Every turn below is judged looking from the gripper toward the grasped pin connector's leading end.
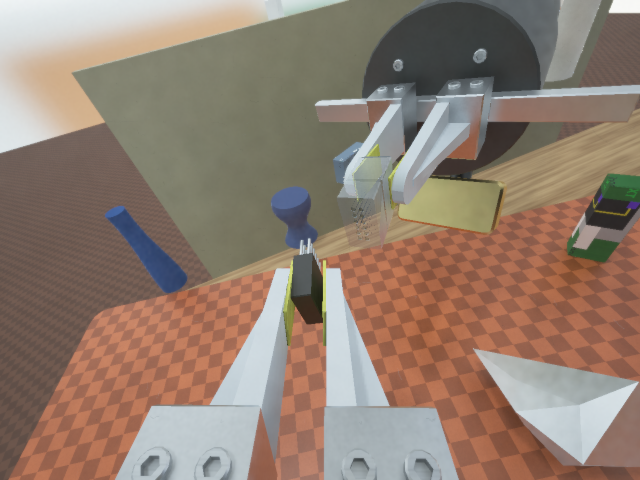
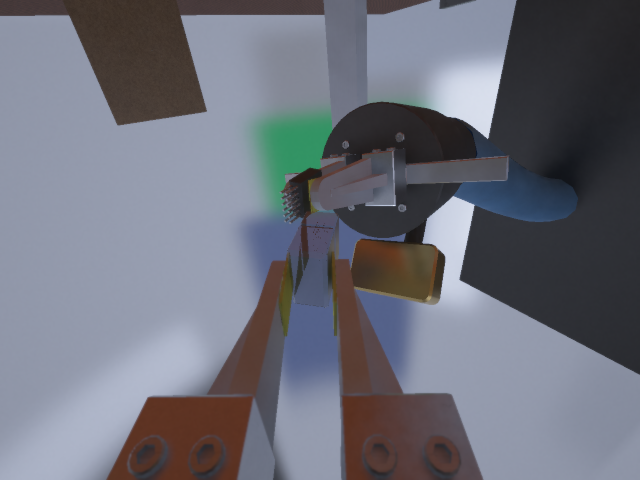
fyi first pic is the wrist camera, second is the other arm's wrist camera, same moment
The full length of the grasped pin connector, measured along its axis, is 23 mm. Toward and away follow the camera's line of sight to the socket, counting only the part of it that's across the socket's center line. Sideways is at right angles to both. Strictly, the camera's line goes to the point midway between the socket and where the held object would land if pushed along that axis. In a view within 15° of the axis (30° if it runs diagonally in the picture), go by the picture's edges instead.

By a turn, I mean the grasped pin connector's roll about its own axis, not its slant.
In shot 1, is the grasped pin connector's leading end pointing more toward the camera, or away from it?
away
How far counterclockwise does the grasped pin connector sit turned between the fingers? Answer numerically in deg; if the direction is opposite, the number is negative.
14
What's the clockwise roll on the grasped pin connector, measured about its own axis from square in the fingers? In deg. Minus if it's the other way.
-14
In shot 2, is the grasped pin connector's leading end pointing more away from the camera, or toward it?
toward
